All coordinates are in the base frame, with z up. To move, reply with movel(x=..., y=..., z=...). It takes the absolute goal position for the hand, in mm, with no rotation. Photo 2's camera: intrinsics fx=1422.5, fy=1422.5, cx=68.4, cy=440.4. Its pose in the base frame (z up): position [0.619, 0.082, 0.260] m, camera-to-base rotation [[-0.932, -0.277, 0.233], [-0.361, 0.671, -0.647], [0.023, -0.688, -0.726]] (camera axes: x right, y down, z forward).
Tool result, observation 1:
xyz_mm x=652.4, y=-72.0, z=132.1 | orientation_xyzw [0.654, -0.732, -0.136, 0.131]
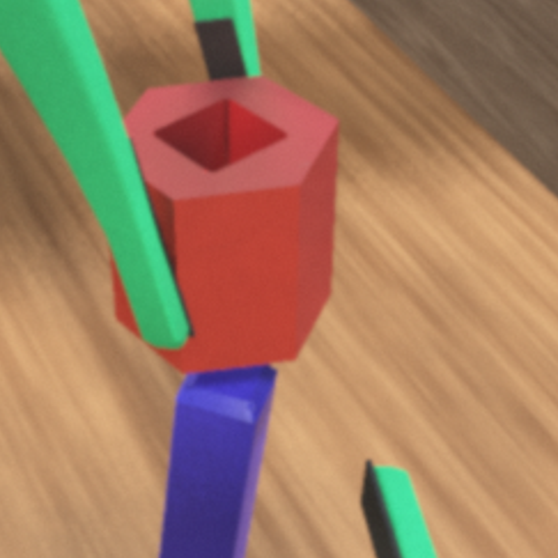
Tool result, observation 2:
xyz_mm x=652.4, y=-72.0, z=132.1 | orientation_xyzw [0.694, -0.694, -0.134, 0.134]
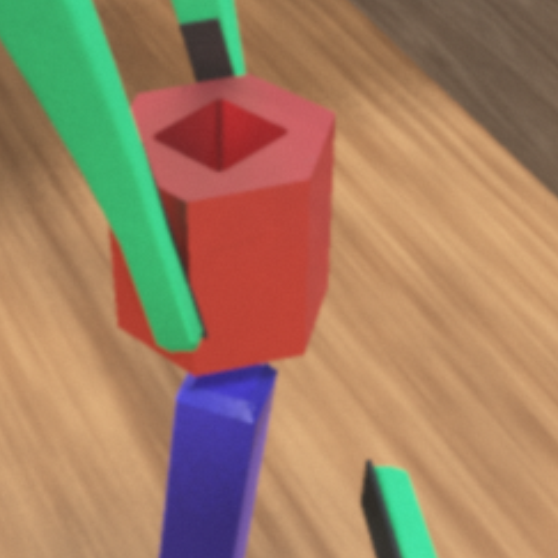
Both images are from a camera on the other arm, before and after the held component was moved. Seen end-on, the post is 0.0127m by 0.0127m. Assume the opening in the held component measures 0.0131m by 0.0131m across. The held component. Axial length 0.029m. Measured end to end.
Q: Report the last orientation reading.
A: [0.694, -0.694, -0.134, 0.134]
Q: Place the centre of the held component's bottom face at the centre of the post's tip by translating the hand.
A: movel(x=650.1, y=-71.6, z=119.9)
